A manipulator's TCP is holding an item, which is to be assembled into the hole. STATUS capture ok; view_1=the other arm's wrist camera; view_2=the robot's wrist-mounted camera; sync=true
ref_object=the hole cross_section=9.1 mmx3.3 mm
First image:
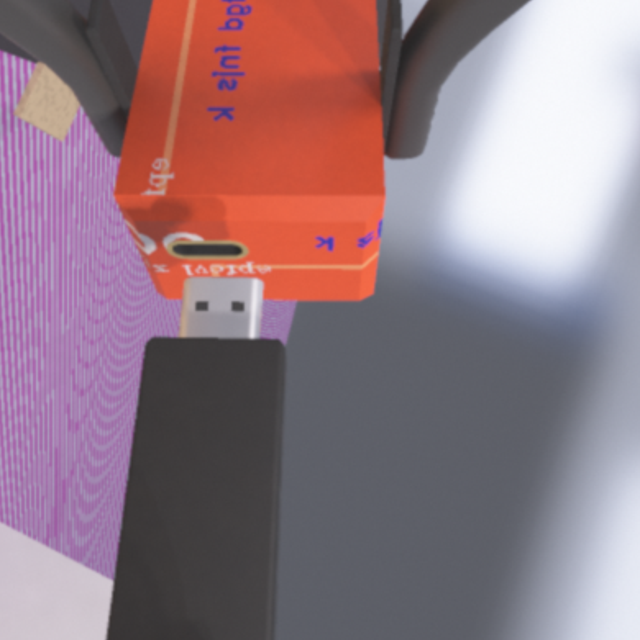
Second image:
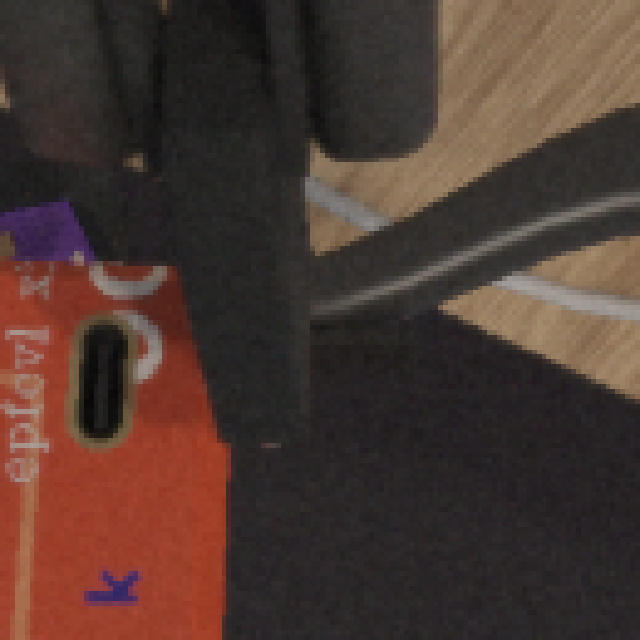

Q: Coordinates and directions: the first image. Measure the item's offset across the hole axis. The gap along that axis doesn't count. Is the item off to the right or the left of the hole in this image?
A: The right
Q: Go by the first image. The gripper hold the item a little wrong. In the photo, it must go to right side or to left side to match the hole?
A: Left side
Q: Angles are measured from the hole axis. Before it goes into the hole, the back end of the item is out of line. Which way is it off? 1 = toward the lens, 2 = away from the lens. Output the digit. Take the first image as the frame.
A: 2
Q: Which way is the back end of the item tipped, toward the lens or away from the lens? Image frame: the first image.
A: Away from the lens
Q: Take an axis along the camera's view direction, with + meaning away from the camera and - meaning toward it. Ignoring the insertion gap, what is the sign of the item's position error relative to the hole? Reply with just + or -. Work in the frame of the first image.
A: -
